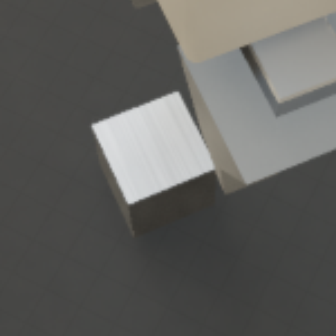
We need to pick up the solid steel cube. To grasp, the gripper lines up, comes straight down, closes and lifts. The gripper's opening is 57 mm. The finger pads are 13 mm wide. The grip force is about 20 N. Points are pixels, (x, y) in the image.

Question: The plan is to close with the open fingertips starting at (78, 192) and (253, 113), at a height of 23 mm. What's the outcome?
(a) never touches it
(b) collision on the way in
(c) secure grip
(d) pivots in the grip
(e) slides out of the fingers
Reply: c
